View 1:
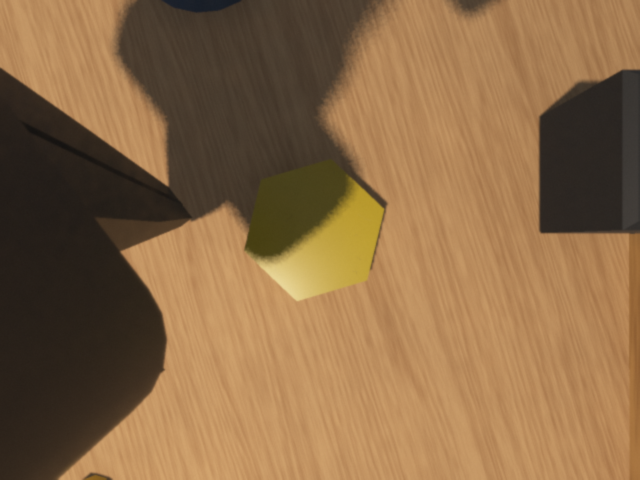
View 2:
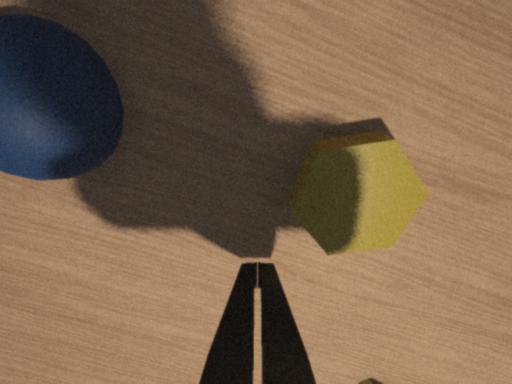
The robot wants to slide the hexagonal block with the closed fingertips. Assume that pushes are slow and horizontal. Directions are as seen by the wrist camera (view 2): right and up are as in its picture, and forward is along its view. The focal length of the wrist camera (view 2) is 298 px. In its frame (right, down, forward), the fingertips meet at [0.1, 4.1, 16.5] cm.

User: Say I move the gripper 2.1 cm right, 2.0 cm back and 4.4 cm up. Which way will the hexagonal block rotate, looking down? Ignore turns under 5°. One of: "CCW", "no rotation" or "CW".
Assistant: CW
